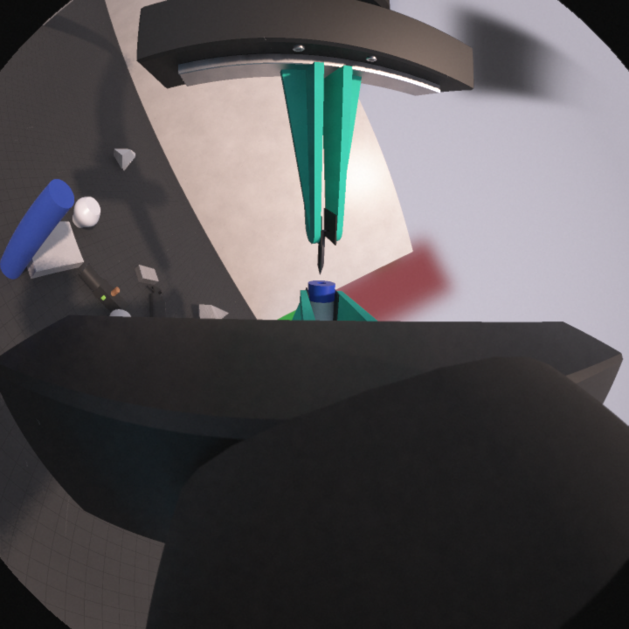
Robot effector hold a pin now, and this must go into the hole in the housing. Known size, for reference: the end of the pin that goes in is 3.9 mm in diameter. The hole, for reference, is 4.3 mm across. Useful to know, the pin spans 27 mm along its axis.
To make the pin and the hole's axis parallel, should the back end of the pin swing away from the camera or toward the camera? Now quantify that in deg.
Unclear from this view: probably between 33.0° toward and 4.0° away. A closer look or another angle would help.

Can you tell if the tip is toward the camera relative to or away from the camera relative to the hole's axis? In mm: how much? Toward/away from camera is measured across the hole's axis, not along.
Unclear from this view: somewhere between 11.0 mm toward and 2.0 mm away. A closer look or another angle would help.

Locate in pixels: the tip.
(320, 274)

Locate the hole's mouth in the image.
(321, 283)

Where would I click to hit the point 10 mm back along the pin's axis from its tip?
(320, 258)

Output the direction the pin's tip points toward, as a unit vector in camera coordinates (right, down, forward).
[-0.04, 0.94, 0.33]

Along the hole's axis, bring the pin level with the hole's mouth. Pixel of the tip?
(319, 283)

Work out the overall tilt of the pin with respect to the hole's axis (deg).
0.0°
